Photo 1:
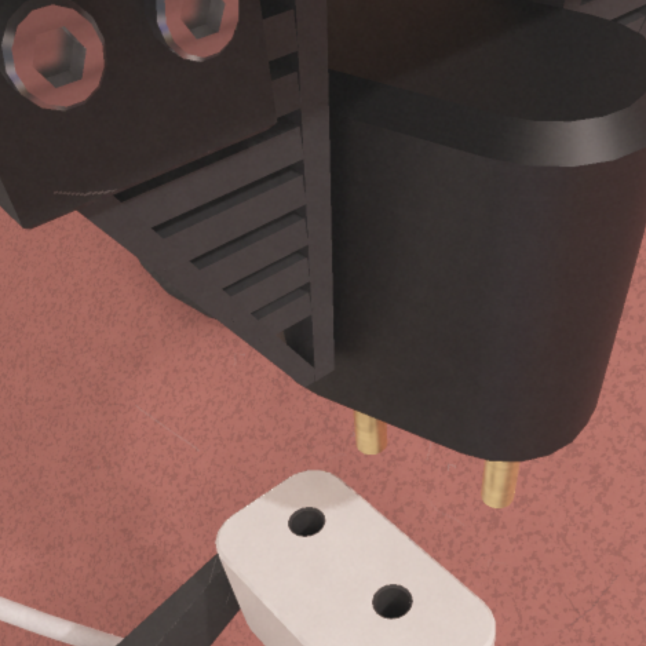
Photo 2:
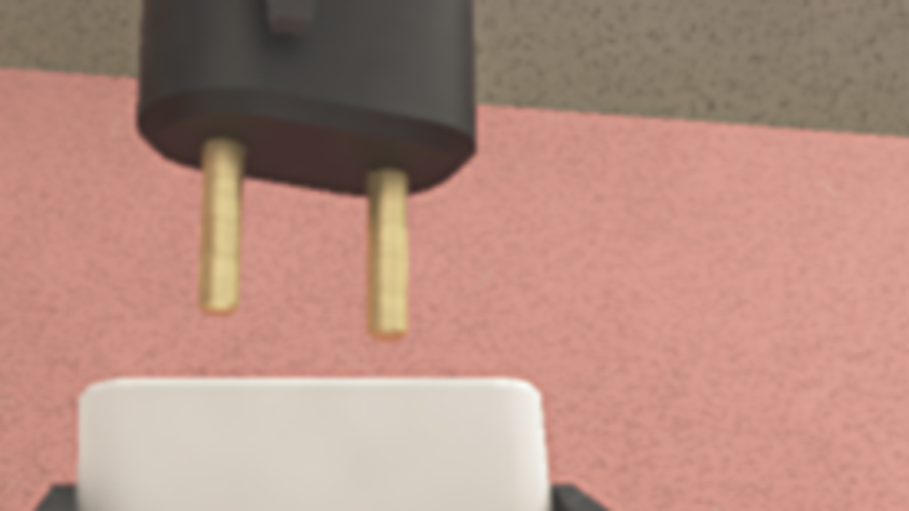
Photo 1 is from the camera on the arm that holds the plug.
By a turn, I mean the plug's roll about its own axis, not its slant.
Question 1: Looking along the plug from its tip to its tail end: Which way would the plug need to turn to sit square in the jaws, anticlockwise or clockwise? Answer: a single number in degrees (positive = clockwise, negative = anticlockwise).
-19
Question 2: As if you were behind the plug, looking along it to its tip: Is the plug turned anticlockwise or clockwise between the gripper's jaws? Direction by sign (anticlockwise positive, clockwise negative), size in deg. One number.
19
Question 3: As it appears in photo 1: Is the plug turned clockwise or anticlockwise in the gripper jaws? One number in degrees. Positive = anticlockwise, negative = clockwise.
19
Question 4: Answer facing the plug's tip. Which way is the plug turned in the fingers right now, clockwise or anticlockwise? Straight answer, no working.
clockwise
